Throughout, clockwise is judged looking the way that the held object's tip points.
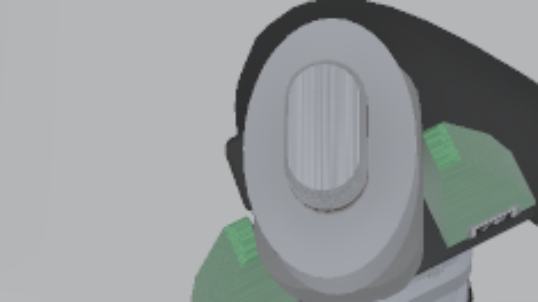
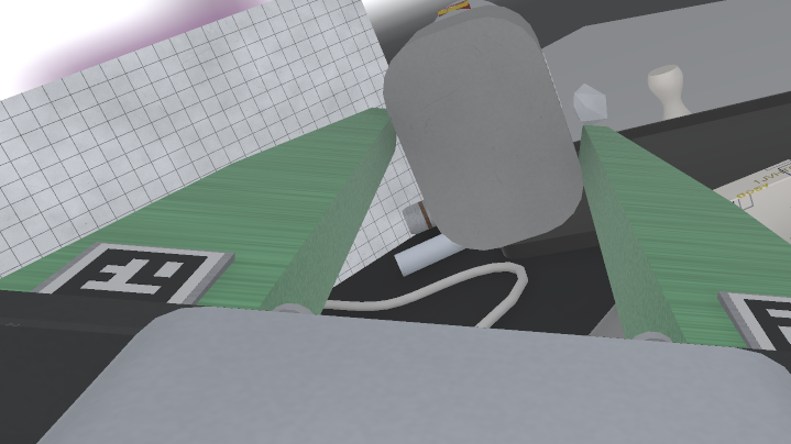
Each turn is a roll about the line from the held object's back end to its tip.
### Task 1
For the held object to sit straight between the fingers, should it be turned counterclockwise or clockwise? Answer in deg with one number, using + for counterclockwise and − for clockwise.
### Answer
-25
